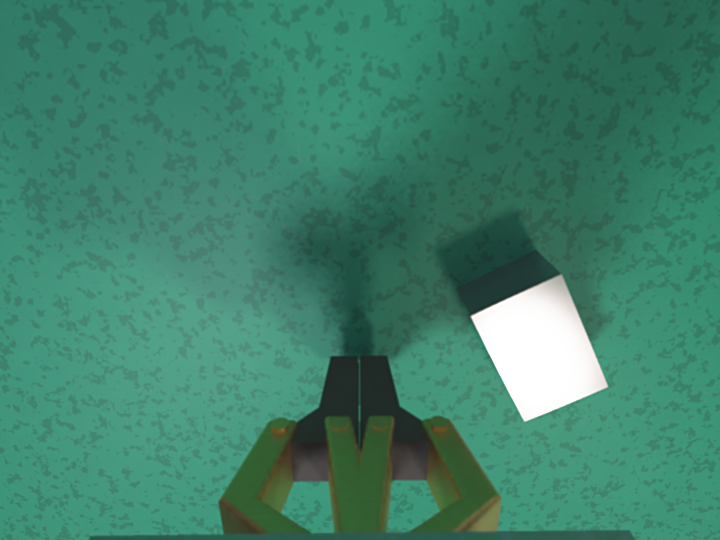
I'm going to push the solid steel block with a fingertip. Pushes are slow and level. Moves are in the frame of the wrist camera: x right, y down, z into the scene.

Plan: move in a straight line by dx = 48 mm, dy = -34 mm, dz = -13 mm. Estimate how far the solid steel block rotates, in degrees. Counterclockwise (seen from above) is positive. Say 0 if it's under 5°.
-50
